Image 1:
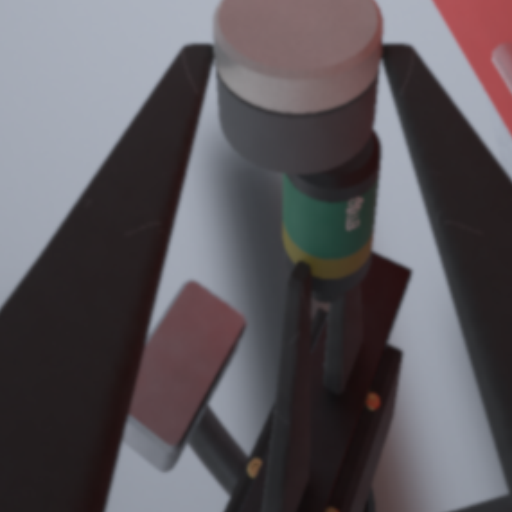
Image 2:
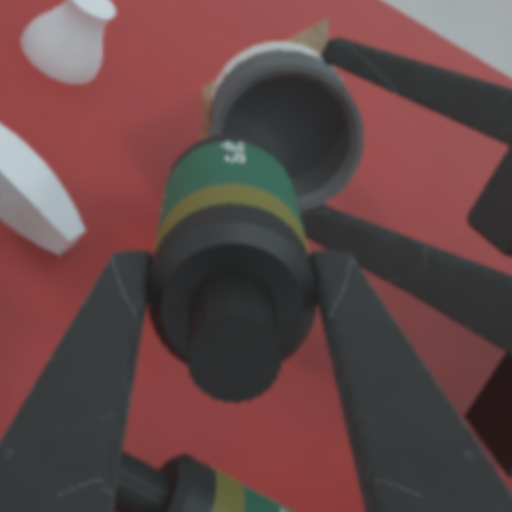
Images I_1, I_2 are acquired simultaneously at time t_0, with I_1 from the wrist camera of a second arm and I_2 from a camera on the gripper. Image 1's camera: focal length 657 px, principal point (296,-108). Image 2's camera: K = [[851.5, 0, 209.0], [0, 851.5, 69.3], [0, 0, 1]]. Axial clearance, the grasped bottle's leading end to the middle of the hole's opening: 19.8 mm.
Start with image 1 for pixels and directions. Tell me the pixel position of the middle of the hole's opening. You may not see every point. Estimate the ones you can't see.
(297,107)

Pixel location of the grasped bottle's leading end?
(332,140)

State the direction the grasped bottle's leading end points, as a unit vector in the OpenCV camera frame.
[0.01, -0.88, -0.48]

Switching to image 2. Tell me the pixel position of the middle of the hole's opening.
(286,140)

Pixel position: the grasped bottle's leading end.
(228,191)

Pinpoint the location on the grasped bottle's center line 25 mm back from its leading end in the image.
(230,251)

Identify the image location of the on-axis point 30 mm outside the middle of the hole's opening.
(300,195)

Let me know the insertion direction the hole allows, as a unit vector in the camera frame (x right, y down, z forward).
[0.01, -0.22, 0.97]

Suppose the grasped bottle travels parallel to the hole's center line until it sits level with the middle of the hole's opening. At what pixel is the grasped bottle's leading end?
(227,155)

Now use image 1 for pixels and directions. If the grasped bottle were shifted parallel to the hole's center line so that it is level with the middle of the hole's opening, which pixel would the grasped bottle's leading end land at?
(335,75)

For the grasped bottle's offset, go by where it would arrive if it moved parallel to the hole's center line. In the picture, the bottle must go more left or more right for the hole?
More left

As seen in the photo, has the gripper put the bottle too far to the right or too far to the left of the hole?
It has put it too far to the right.

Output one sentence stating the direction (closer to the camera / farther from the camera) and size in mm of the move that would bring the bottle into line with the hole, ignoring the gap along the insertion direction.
Move it 9.5 mm closer to the camera.

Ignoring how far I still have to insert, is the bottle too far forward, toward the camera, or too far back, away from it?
It's too far back.

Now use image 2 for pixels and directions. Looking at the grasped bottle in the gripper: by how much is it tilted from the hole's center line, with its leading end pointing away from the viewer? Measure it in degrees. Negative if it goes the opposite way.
0

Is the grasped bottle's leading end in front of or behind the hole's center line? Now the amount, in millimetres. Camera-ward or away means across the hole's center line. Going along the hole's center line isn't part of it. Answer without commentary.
1.5 mm behind

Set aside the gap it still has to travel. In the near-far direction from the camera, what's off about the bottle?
It's too far from the camera.

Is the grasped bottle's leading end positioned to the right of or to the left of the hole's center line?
Left

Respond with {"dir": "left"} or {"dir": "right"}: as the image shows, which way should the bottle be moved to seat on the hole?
{"dir": "right"}
